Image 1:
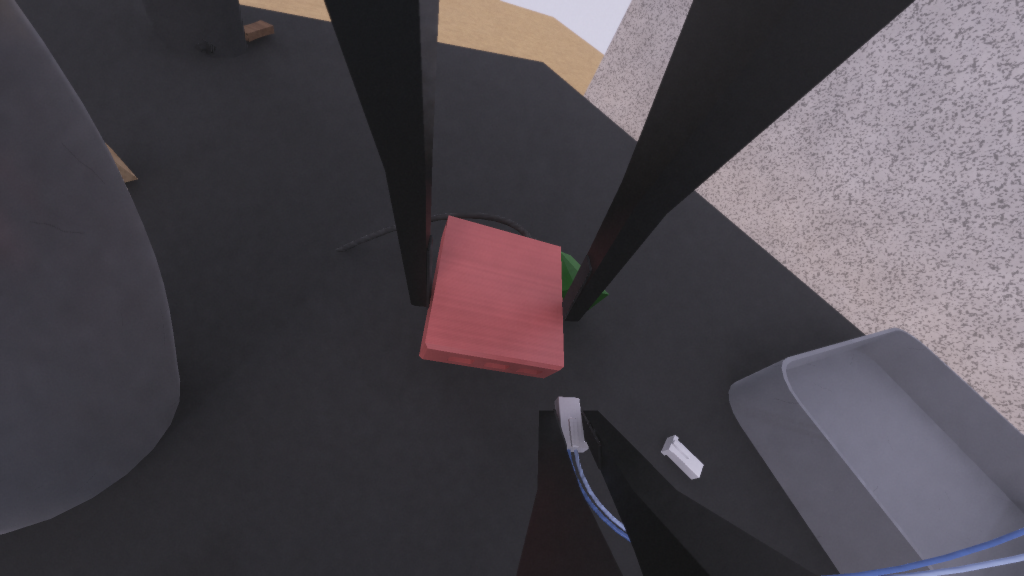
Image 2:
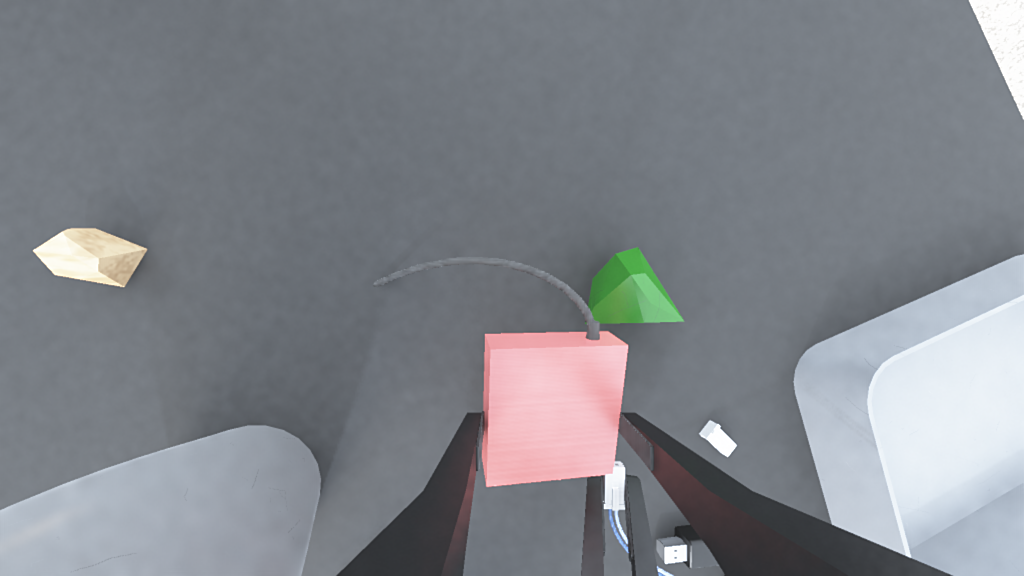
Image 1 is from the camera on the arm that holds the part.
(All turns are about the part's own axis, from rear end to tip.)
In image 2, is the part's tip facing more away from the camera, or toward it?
Toward
